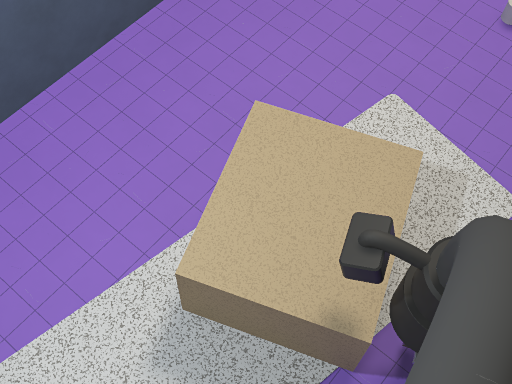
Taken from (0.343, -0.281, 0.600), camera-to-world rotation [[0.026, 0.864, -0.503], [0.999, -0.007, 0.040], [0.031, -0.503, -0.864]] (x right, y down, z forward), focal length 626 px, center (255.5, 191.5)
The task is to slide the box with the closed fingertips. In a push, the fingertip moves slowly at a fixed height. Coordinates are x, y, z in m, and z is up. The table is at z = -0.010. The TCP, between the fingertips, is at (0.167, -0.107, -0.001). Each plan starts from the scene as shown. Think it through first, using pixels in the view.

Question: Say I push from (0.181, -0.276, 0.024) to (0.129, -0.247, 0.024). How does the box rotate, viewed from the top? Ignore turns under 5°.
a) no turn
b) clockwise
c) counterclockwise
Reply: Center of mass: (302, 231)
Path: (237, 353) to (266, 299)
The line of the push goes through the center of mass.
That leaves almost no lever to turn it.
Answer: a

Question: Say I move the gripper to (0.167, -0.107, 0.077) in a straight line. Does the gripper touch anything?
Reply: Path of the gripper's tip: (409, 343) to (431, 316)
Height above the table: 0.009 m to 0.087 m
Nothing is in the way.
Answer: No.

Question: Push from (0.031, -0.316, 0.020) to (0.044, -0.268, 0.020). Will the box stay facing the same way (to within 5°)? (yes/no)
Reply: Center of mass: (302, 231)
Path: (198, 212) to (244, 223)
Looking along the push, its line passes 0.002 m left of the center of mass.
That leaves almost no lever to turn it.
Answer: yes
